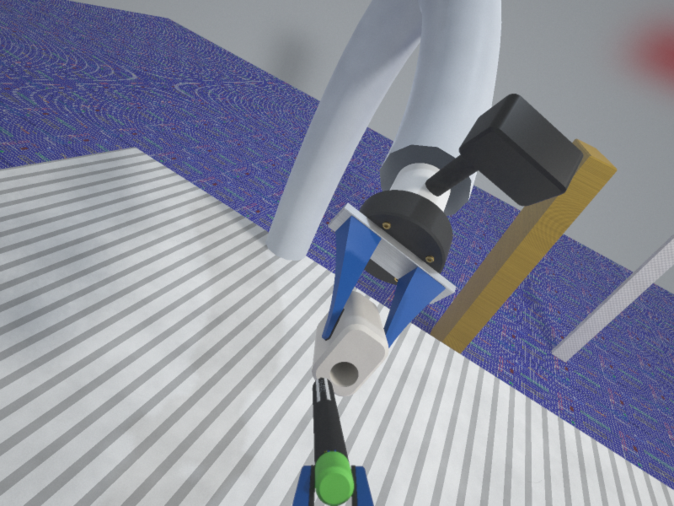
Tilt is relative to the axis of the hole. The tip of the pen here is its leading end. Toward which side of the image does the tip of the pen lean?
Left

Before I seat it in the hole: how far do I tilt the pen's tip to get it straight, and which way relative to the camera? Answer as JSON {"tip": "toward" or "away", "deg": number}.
{"tip": "toward", "deg": 18}

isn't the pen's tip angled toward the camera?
no

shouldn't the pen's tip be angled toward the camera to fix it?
yes

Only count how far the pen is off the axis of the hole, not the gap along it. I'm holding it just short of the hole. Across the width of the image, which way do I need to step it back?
To the right.

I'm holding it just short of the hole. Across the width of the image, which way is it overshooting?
To the left.

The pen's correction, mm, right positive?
11.3 mm
